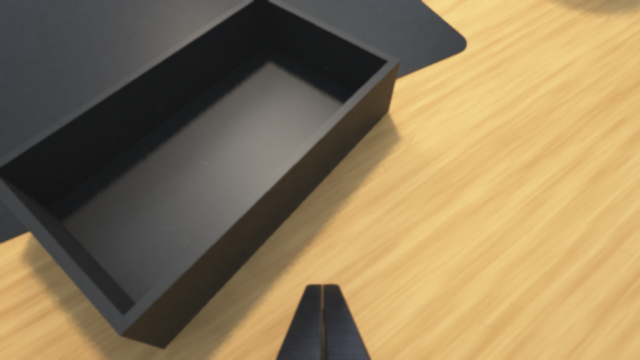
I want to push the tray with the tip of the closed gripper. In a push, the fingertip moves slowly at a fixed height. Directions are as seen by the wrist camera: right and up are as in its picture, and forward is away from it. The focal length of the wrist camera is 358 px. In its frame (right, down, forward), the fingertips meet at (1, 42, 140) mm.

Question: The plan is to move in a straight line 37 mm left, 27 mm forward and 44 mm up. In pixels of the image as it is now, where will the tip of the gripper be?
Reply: (243, 175)

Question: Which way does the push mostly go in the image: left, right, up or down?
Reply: up

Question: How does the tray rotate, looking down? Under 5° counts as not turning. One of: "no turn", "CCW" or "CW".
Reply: no turn
